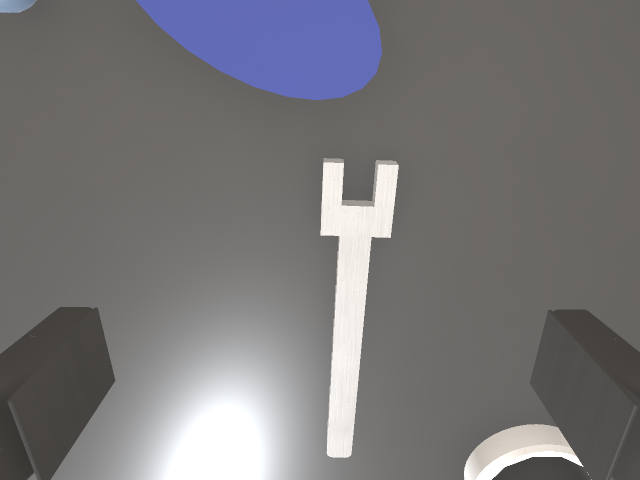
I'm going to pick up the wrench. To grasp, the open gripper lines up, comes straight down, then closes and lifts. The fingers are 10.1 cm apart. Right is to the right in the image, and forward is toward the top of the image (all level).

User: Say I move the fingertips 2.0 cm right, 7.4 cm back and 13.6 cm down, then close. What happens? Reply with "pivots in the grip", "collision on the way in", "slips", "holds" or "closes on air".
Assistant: holds
